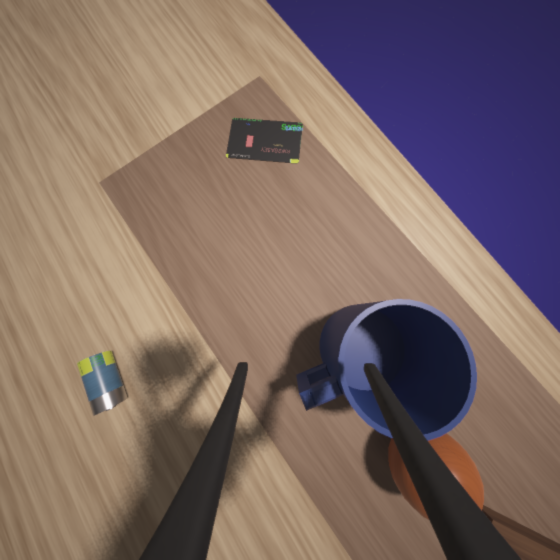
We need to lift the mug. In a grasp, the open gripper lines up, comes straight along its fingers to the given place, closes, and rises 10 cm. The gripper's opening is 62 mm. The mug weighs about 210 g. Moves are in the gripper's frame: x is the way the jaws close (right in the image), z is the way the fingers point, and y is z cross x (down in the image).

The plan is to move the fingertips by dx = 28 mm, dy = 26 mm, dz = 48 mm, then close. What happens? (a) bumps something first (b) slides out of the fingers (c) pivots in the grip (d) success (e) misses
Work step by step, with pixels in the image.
Open fingertips: (295, 347) and (374, 347)
Their height above the table: 47 mm
Way in: clear.
The fingers overlap it by 39 mm from their tips.
Width at the pads: 6 mm
Once gripped, the pads press on it about 5° from head-on.
Weight: about 210 g
Center of mass: (369, 355)
The pads can hold that.
Answer: d

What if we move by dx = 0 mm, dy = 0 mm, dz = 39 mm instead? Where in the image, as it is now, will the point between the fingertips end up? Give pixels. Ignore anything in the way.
(300, 325)

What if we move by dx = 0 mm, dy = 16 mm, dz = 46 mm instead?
(299, 338)

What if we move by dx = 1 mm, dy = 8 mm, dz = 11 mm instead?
(304, 363)

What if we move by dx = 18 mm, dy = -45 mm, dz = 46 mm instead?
(328, 261)

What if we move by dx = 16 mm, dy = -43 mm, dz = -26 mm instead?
(362, 325)

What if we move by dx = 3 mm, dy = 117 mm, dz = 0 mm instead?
(304, 491)

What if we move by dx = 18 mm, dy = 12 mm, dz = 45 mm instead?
(323, 334)

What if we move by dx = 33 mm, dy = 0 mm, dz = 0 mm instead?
(367, 366)
